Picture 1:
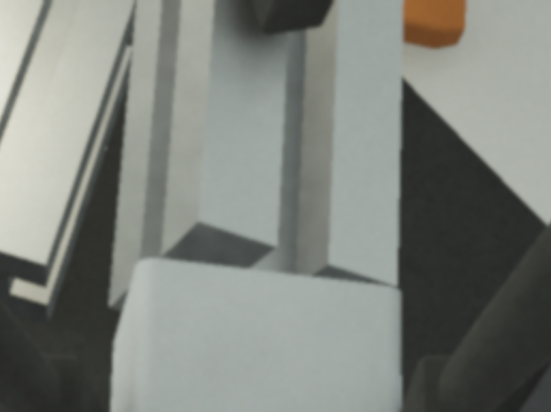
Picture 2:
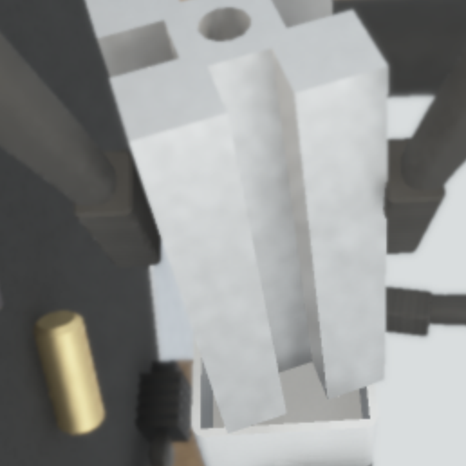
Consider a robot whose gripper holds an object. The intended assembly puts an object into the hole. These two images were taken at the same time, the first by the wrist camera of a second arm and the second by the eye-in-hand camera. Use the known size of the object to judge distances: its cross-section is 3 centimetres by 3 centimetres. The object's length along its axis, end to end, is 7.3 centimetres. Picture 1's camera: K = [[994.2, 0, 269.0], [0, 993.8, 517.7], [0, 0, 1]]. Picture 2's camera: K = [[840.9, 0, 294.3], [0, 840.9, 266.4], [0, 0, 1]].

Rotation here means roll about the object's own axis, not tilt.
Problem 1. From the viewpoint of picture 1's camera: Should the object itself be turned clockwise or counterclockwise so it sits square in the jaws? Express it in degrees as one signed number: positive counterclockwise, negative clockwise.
16
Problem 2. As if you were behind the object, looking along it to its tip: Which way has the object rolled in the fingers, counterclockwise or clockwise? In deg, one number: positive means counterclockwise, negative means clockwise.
16
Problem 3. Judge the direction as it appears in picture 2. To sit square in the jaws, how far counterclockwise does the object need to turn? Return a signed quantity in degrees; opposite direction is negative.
-16
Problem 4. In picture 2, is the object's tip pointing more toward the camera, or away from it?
away
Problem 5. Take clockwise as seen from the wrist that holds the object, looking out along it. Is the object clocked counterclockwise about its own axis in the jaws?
yes
